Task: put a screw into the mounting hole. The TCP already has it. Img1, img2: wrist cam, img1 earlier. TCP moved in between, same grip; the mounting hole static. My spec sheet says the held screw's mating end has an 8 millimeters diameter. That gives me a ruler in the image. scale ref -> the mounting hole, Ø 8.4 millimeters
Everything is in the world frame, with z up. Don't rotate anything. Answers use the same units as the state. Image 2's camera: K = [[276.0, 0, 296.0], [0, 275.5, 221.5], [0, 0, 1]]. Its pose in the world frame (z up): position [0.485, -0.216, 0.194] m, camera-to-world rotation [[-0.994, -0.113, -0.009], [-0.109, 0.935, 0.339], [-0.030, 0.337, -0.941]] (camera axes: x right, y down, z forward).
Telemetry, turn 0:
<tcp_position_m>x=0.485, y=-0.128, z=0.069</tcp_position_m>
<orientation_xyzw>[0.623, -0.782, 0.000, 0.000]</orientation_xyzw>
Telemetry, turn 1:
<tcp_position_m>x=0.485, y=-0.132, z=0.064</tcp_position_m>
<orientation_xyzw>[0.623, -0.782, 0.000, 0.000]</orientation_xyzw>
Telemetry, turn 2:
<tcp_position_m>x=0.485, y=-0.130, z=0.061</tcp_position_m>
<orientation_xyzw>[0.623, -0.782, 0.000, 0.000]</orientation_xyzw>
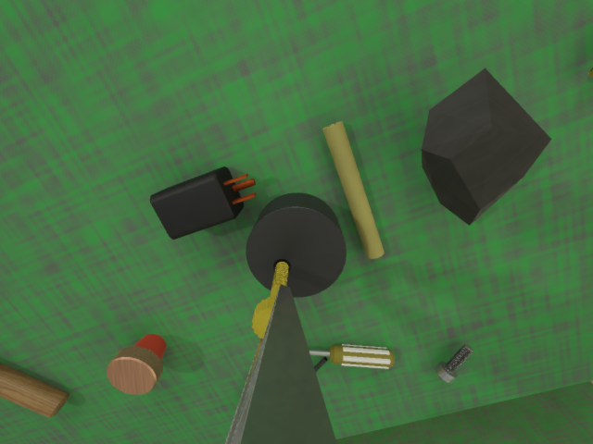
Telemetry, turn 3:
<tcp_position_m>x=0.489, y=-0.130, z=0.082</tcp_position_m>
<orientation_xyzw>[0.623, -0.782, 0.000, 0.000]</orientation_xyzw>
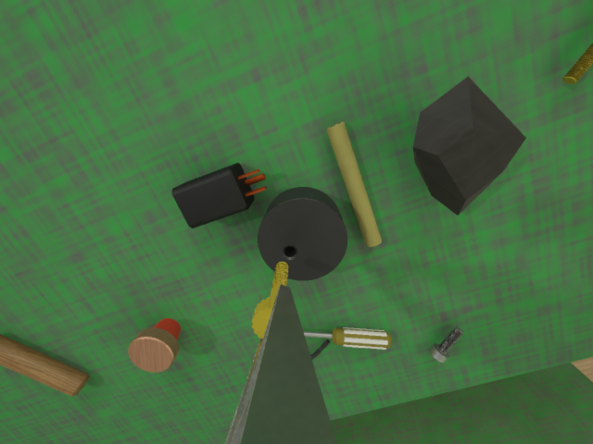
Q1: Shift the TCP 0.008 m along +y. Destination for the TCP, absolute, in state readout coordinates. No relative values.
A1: x=0.489, y=-0.122, z=0.082

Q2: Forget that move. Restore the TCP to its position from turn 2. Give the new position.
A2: x=0.485, y=-0.130, z=0.061

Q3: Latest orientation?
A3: [0.623, -0.782, 0.000, 0.000]
